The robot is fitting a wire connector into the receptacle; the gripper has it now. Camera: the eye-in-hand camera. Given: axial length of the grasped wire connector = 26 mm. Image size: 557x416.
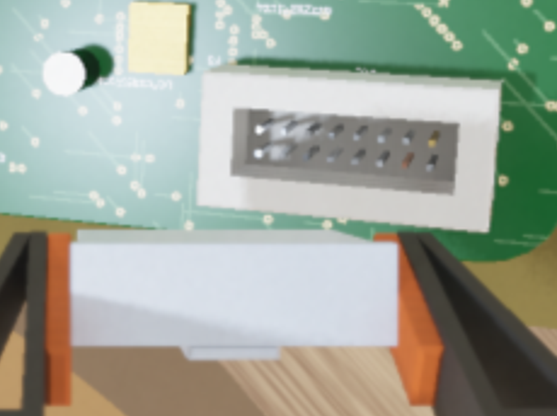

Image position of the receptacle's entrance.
(341, 150)
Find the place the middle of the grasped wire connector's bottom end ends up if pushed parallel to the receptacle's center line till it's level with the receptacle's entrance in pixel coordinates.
(257, 218)
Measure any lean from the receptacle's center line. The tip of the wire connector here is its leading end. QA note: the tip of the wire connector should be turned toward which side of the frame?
Right
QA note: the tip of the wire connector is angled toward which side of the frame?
Left
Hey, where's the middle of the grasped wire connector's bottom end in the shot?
(205, 270)
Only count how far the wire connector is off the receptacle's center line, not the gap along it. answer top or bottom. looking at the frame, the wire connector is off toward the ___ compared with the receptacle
bottom
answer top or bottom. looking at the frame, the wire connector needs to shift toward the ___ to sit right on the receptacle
top
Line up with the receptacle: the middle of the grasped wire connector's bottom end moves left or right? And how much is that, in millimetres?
right, 10.1 mm
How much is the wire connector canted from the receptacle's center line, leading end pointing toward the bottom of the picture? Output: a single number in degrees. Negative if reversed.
9
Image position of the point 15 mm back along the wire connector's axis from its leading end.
(220, 283)
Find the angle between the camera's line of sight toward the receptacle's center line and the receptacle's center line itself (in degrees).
11°
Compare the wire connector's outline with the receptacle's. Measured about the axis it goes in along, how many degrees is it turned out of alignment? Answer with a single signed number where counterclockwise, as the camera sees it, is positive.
+3 degrees
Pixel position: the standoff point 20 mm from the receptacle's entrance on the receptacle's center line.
(316, 176)
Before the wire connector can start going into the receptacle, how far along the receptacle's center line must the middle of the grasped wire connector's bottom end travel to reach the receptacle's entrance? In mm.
Can't tell exactly from nearly end-on: roughly 24 to 42 mm. A side view would help.
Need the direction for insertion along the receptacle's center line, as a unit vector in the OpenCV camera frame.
[0.32, -0.15, 0.93]
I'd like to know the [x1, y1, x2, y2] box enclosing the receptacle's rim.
[229, 106, 459, 195]
